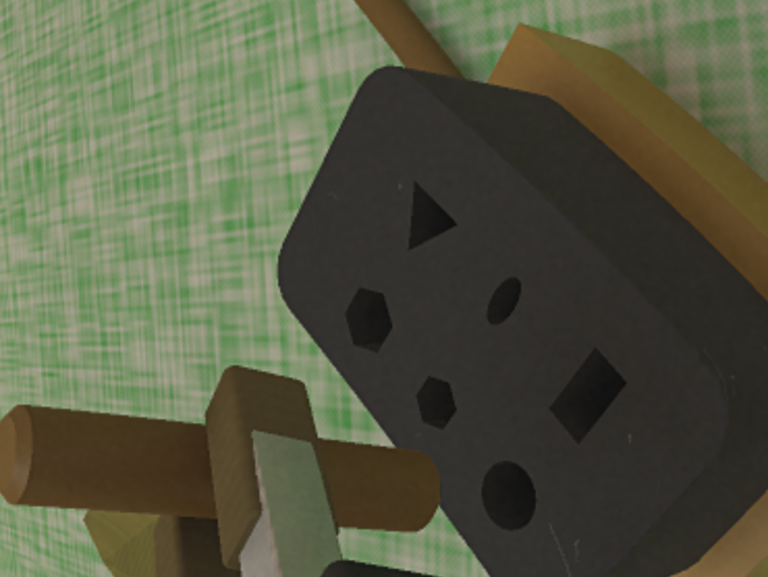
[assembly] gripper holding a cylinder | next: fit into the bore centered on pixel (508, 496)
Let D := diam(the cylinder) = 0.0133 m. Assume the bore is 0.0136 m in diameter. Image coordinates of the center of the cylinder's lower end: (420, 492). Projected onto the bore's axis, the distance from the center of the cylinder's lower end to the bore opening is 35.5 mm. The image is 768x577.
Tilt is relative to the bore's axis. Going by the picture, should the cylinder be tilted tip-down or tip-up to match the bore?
tip-up
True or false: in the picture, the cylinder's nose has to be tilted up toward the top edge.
True
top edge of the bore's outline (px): (500, 461)
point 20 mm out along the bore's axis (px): (441, 511)
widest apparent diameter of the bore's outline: 70 px
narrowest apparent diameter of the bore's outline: 53 px
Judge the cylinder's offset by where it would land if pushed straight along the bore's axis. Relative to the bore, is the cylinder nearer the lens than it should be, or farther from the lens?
Nearer
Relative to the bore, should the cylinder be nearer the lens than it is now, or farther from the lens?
Farther
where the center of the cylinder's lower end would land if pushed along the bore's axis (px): (546, 465)
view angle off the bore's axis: 39°
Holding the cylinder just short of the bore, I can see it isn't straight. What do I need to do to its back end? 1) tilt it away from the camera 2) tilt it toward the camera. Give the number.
2
